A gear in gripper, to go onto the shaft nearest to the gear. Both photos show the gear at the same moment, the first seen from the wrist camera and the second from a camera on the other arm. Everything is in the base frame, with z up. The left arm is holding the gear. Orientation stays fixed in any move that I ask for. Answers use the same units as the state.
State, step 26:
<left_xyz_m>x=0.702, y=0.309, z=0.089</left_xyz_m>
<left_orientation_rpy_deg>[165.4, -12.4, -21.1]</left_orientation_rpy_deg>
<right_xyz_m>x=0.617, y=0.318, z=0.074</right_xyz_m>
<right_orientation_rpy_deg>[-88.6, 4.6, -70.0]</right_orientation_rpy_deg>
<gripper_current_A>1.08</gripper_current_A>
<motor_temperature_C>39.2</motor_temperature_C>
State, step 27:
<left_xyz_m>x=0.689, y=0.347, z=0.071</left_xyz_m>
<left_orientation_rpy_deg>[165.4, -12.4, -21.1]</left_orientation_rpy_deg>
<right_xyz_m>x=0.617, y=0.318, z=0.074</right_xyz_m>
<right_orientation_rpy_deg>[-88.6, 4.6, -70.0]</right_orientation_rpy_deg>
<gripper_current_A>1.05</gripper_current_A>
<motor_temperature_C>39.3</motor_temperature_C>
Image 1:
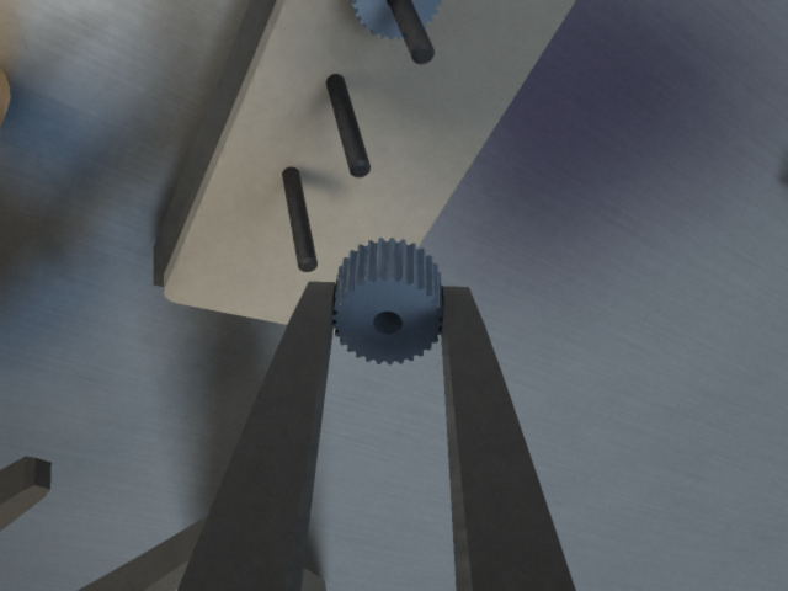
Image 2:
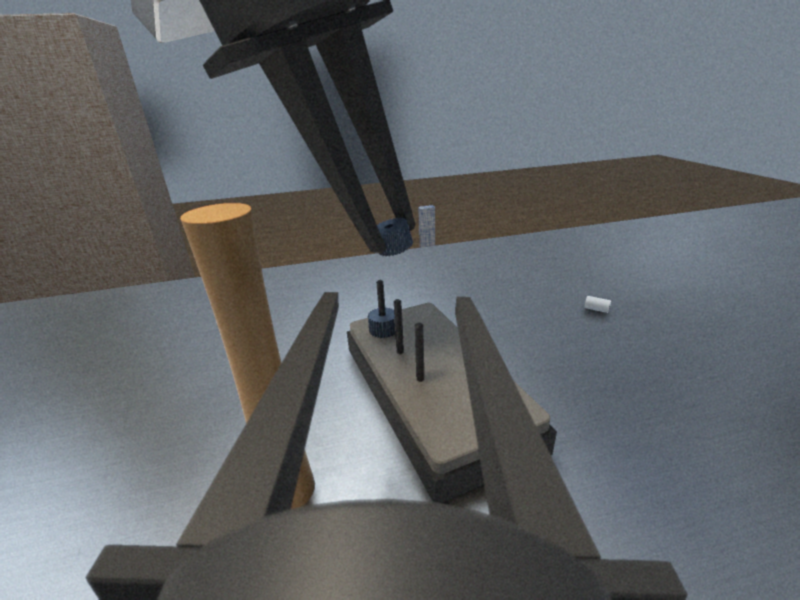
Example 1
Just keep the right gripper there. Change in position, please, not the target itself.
x=0.000, y=0.000, z=0.000
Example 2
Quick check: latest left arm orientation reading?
[165.4, -12.4, -21.1]
